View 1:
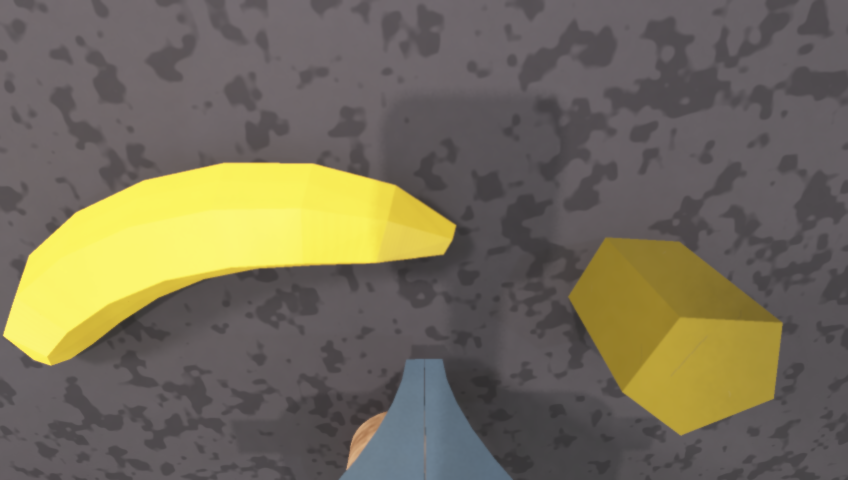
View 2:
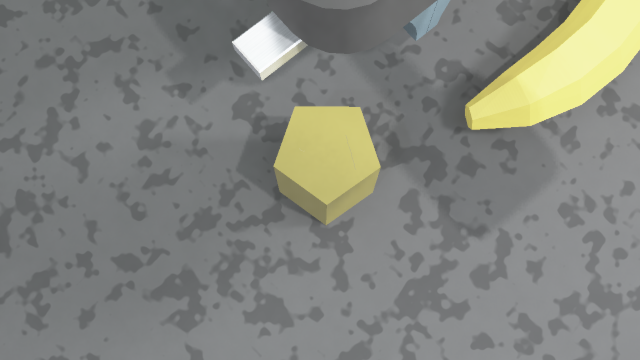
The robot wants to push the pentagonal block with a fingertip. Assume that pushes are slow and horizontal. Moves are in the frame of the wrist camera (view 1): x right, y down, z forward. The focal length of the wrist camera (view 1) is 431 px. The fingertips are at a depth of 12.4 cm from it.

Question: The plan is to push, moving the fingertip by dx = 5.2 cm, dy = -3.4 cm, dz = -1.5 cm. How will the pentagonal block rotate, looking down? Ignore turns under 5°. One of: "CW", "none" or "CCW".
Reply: CW

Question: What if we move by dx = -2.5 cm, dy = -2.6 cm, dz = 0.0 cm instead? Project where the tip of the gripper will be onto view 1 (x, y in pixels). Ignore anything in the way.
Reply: (338, 282)
